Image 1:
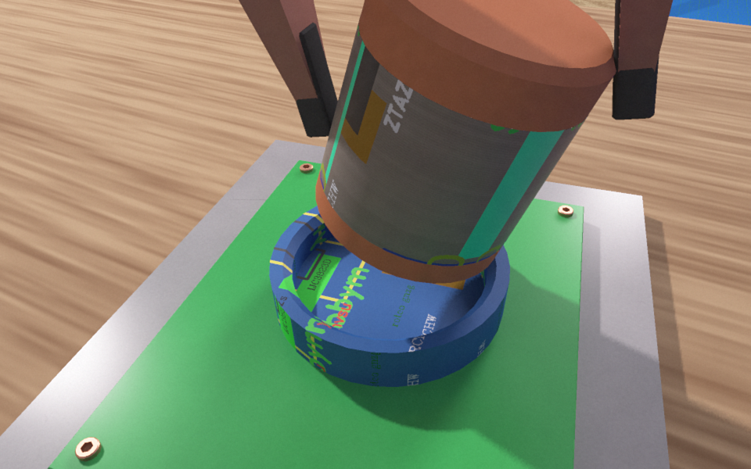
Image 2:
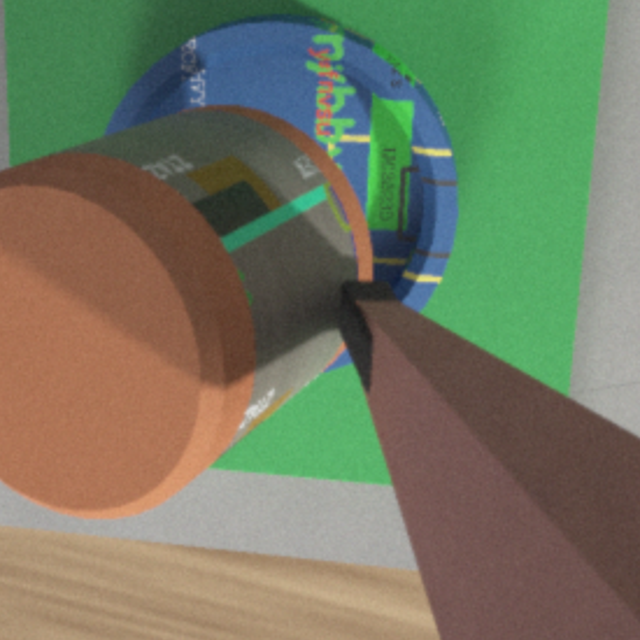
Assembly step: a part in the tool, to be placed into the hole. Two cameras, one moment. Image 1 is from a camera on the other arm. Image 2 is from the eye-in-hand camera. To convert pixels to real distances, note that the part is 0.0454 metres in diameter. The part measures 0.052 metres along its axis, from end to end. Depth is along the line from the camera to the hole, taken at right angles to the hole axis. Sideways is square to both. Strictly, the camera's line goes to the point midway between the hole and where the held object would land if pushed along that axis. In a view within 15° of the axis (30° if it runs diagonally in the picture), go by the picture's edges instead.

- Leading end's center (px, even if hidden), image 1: (407, 213)
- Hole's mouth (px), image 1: (389, 257)
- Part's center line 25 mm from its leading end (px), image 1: (445, 127)
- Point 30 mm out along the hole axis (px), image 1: (388, 152)
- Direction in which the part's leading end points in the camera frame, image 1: [-0.27, 0.68, 0.68]
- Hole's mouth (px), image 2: (269, 207)
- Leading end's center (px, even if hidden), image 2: (236, 248)
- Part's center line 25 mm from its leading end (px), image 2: (156, 292)
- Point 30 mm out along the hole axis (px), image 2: (242, 260)
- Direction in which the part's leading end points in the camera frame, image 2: [0.51, -0.26, 0.82]
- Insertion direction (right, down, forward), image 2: [0.23, -0.29, 0.93]
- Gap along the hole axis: 11.7 mm
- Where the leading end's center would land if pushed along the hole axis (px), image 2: (247, 228)
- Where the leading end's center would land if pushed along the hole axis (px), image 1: (406, 250)
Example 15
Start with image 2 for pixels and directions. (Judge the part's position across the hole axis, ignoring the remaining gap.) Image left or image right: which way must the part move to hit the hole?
Image right
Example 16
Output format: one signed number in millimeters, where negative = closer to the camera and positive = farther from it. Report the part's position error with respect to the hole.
4.9
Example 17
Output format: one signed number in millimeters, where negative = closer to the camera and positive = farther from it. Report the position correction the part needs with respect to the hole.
-4.9
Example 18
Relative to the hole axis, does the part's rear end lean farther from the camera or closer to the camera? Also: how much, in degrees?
8° farther
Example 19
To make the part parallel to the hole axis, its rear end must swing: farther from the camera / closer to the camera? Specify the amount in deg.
8° closer
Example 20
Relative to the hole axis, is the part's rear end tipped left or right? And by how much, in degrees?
16° left
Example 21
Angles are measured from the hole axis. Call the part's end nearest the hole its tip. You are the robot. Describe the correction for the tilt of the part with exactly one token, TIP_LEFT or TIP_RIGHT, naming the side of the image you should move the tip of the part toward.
TIP_LEFT
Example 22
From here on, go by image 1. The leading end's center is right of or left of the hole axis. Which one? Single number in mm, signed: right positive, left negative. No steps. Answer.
4.4
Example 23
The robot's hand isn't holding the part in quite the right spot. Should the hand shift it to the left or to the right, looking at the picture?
It should shift it to the left.
